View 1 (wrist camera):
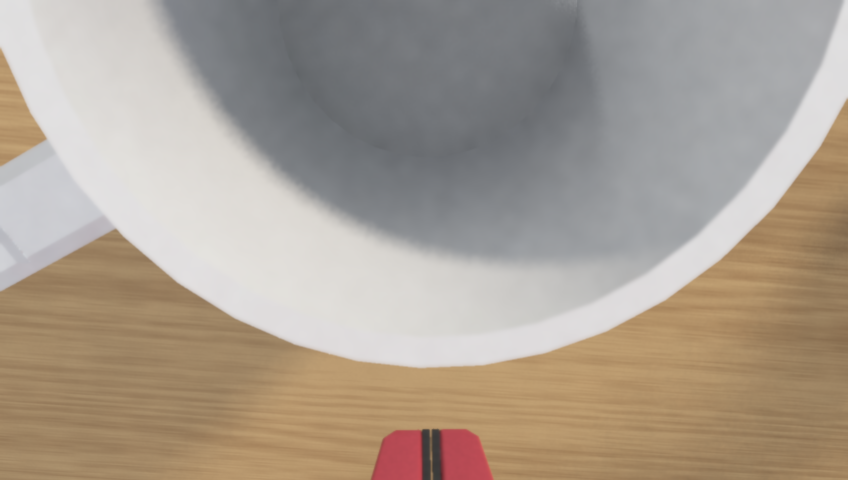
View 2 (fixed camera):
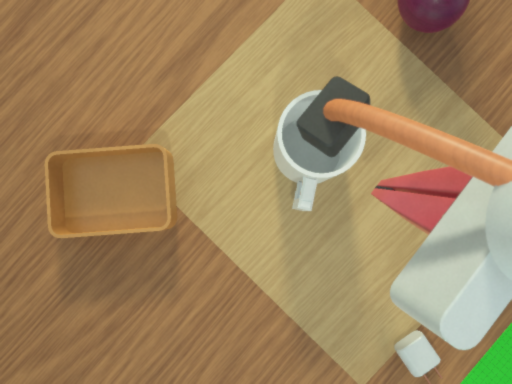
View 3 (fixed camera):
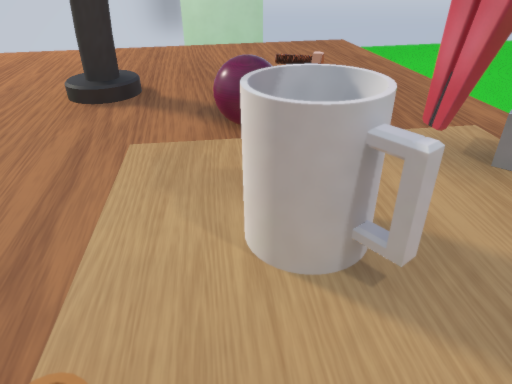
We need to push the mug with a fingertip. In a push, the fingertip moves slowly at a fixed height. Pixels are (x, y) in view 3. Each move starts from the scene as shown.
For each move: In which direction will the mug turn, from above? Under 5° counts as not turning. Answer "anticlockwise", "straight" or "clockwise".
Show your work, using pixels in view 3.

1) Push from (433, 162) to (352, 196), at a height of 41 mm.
Center of mass: (318, 178)
Looking along the push, its line passes 26 mm left of the center of mass.
Pushing on the left turns it clockwise.
Answer: clockwise

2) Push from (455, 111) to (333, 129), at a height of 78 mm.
Center of mass: (318, 178)
Looking along the push, its line passes 26 mm left of the center of mass.
Pushing on the left turns it clockwise.
Answer: clockwise

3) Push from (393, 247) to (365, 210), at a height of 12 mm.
Center of mass: (318, 178)
Looking along the push, its line passes 33 mm right of the center of mass.
Pushing on the right turns it counterclockwise.
Answer: anticlockwise

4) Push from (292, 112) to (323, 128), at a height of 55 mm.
Center of mass: (318, 178)
Looking along the push, its line passes 21 mm left of the center of mass.
Pushing on the left turns it clockwise.
Answer: clockwise

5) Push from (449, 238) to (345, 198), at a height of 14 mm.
Center of mass: (318, 178)
Looking along the push, its line passes 29 mm right of the center of mass.
Pushing on the right turns it counterclockwise.
Answer: anticlockwise

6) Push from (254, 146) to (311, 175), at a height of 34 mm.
Center of mass: (318, 178)
Looking along the push, its line passes 7 mm left of the center of mass.
Pushing on the left turns it clockwise.
Answer: clockwise
